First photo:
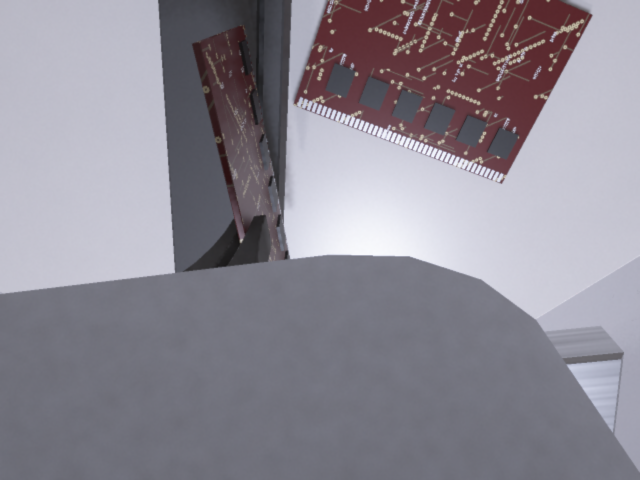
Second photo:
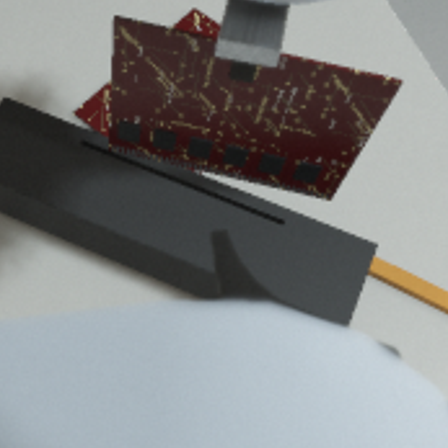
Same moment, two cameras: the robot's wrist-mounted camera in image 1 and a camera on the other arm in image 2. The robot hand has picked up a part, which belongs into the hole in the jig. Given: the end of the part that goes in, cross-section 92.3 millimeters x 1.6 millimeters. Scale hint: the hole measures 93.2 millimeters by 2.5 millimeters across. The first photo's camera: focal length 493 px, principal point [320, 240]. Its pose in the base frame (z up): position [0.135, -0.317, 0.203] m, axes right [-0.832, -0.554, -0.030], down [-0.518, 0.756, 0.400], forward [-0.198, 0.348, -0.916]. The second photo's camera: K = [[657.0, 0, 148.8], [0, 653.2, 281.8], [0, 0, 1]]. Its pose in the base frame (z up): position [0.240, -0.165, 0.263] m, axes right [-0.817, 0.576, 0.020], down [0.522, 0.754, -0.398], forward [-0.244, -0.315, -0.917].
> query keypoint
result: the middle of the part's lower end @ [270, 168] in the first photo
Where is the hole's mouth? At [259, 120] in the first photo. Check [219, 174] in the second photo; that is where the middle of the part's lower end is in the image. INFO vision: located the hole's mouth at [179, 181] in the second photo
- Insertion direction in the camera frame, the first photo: [0.03, -0.40, 0.92]
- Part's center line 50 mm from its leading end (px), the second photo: [245, 89]
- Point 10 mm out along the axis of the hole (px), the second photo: [181, 168]
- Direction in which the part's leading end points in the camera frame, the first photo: [-0.02, -0.44, 0.90]

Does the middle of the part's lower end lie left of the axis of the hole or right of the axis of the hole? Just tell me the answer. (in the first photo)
Right

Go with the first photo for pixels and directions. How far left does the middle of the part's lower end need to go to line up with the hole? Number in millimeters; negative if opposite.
4

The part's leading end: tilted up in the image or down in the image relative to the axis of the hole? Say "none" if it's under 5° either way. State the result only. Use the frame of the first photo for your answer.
none

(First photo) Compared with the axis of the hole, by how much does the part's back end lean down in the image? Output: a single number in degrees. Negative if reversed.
2.4
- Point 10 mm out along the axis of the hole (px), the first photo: [254, 125]

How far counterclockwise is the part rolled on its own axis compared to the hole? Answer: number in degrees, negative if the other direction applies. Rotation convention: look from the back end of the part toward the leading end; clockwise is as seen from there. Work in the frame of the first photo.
12.0

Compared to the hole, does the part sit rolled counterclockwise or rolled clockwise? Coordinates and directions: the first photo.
Counterclockwise

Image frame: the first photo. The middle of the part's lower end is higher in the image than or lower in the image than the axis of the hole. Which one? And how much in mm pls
Lower, 15 mm

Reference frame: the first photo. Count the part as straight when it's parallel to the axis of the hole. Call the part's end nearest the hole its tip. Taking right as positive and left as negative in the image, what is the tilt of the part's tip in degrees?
-2.9°
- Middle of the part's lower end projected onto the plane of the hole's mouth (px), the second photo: [217, 184]
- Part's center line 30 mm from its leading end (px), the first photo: [263, 199]
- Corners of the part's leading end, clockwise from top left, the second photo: [115, 148], [325, 196], [325, 200], [114, 151]
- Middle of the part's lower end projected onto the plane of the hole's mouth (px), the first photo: [273, 162]
